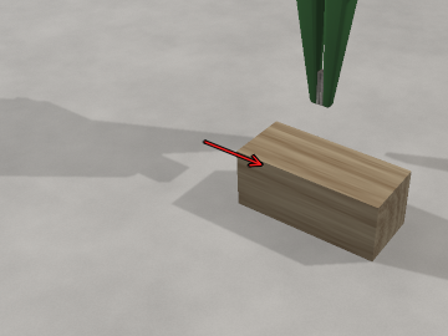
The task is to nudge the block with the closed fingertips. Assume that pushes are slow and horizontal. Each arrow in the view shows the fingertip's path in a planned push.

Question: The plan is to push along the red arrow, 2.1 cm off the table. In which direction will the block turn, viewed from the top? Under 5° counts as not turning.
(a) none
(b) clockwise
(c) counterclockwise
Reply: a
